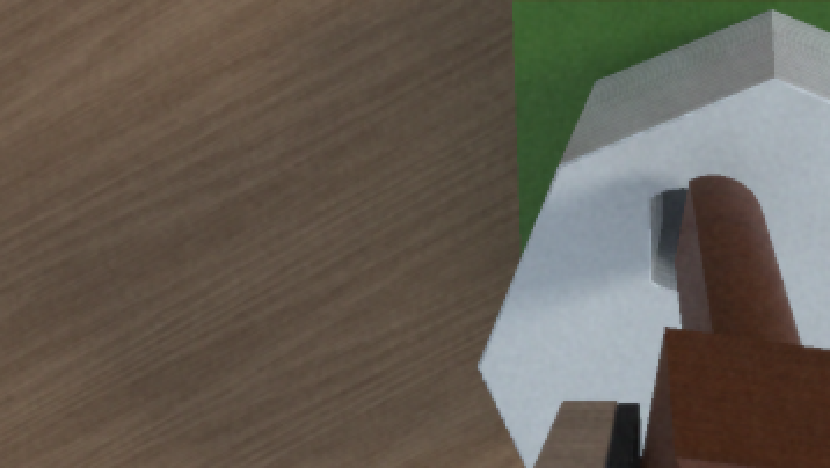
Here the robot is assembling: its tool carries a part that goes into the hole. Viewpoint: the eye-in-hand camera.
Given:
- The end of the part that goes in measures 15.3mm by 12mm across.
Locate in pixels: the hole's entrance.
(683, 240)

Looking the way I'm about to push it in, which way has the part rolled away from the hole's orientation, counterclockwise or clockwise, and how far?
Clockwise, 10°.

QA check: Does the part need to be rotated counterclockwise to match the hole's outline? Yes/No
Yes

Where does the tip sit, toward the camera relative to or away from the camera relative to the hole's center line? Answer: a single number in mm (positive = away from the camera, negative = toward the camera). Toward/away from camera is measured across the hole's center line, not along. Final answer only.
-6.2

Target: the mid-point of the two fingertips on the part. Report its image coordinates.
(758, 443)

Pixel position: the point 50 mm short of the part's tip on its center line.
(737, 365)

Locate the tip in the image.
(711, 223)

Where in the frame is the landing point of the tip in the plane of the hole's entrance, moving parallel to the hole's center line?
(713, 204)

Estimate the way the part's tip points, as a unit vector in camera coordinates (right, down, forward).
[-0.09, -0.20, 0.98]

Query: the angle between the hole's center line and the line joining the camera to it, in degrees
19 degrees

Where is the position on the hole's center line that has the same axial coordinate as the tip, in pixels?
(680, 261)

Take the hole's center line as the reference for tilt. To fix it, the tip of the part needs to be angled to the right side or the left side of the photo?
It needs to be angled to the right side.

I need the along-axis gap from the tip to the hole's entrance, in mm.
9.0 mm

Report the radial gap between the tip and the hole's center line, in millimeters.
7.3 mm
